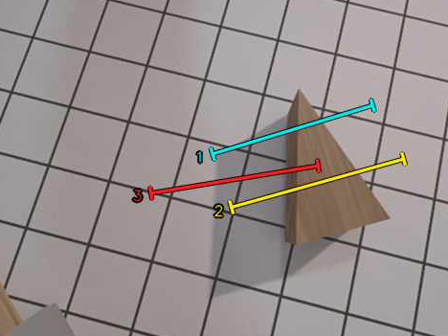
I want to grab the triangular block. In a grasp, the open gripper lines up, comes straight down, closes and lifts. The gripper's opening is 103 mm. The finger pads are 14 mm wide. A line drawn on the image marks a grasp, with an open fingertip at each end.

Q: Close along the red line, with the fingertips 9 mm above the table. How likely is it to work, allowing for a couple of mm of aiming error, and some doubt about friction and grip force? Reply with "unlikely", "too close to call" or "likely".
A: unlikely
